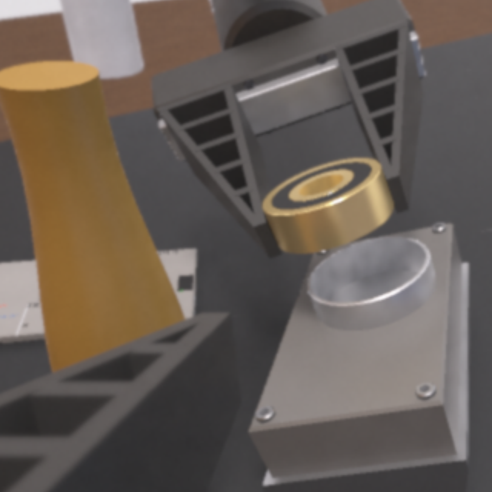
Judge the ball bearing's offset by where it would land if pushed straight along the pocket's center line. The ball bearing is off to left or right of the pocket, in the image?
Left
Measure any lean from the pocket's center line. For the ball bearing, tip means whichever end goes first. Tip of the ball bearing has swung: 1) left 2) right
2
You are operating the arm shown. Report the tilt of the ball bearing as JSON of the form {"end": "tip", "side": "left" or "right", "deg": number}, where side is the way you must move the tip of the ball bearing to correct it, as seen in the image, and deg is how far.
{"end": "tip", "side": "left", "deg": 2}
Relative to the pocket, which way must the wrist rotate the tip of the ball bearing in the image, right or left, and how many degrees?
Left, 2 degrees
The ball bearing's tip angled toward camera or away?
toward
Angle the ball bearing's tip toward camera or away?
away
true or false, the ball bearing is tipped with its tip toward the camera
true
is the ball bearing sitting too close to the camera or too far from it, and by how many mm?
too far from the camera, 6.2 mm
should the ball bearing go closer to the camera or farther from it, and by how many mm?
closer to the camera, 6.2 mm
